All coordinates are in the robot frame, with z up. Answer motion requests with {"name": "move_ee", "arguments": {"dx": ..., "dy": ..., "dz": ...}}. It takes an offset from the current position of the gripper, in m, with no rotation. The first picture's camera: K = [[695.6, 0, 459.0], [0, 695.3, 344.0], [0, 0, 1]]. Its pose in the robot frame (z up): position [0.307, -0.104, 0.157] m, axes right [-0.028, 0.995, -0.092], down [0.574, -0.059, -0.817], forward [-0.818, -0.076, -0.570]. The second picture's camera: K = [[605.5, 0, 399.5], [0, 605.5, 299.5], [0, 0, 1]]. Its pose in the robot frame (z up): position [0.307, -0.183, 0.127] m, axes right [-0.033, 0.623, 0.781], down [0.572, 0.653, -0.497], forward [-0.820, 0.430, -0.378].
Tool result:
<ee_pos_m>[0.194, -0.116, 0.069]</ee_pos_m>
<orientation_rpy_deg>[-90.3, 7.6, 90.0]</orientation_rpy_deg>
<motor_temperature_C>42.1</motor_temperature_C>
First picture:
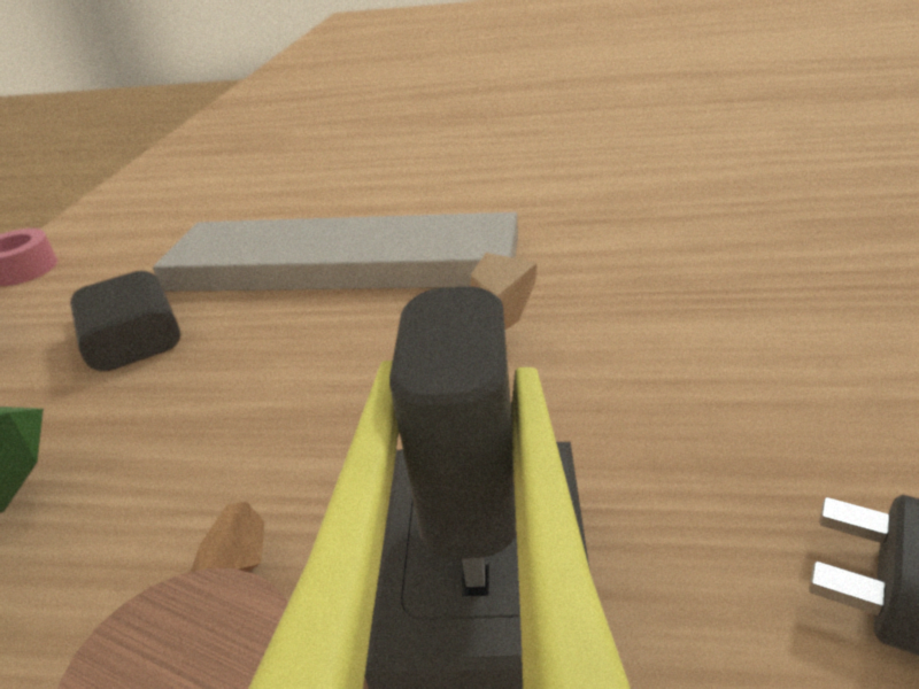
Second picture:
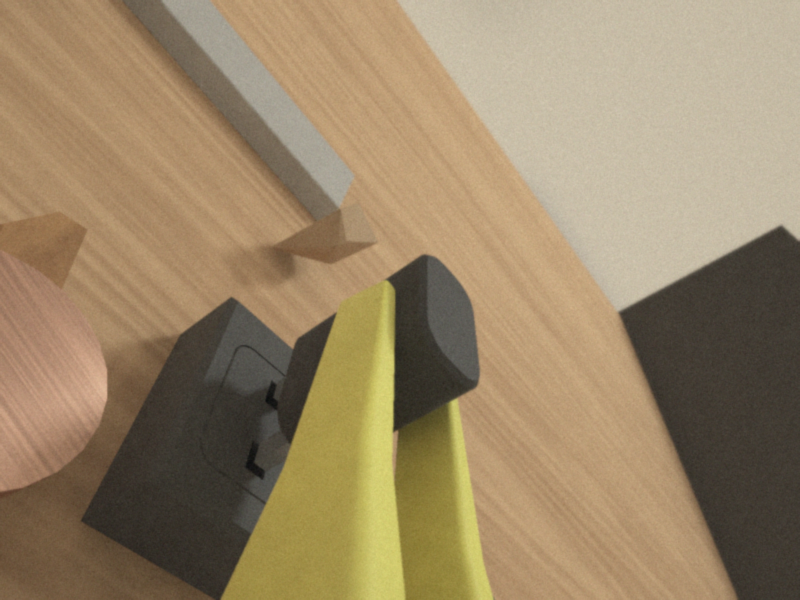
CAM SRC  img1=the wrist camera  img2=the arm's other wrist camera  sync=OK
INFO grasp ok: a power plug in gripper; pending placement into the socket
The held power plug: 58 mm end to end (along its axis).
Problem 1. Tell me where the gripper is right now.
[0.194, -0.116, 0.069]
